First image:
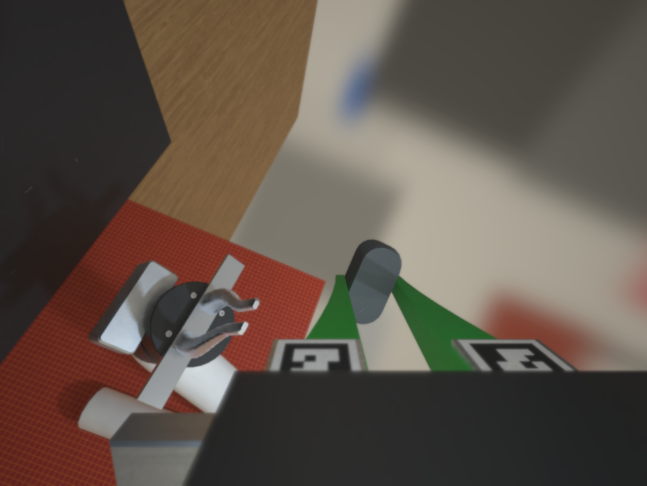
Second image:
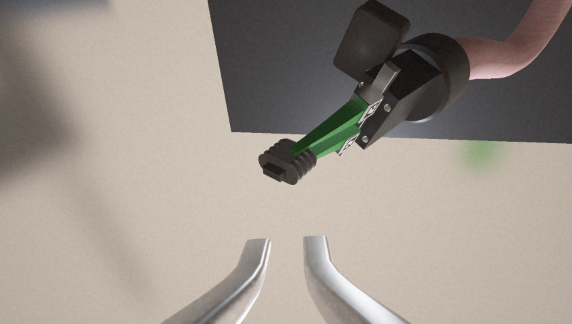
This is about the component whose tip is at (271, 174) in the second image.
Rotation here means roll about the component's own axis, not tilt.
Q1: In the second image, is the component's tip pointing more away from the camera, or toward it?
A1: Toward

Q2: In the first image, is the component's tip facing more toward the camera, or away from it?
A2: Away

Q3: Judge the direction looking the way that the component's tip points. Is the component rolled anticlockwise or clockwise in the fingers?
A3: Clockwise

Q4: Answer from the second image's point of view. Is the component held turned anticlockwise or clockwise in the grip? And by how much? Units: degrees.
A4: Anticlockwise, 22.9 deg

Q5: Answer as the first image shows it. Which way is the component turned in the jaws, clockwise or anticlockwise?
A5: Clockwise

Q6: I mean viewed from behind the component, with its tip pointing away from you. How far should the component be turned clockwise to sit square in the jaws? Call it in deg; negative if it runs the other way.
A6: -22.9
